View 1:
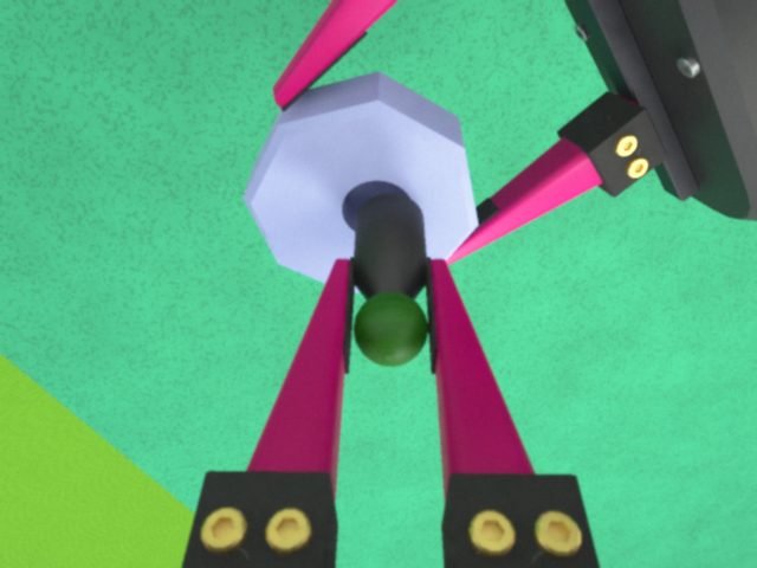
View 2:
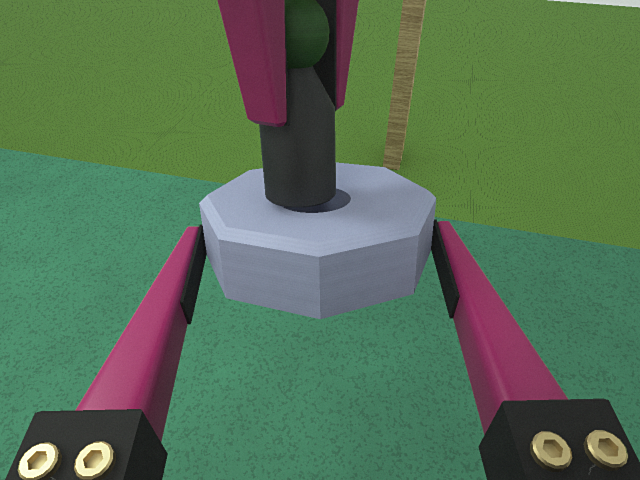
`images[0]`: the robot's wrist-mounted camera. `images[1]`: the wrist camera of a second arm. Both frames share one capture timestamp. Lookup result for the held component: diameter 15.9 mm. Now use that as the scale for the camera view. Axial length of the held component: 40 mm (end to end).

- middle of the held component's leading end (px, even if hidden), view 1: (389, 219)
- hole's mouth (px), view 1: (377, 210)
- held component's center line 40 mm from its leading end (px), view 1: (390, 356)
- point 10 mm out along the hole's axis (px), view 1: (376, 238)
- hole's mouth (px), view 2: (314, 198)
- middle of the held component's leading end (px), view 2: (300, 195)
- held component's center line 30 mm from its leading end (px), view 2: (293, 51)
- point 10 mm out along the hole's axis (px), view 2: (313, 156)
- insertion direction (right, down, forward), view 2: [0.02, 0.90, 0.44]
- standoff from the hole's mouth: 1.4 mm
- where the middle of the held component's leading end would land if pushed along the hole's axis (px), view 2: (301, 201)
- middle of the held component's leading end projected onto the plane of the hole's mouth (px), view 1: (389, 216)
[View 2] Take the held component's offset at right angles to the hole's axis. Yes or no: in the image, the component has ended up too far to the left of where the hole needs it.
Yes
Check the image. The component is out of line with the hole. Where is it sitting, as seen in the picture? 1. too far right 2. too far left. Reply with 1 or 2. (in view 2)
2
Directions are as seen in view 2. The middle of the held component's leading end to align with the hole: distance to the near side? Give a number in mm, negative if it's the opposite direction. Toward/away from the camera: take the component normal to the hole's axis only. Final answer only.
-1.3
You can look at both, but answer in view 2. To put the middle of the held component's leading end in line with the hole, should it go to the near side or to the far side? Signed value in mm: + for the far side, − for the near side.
+1.3
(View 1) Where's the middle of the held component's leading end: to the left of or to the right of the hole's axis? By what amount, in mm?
right, 2.9 mm
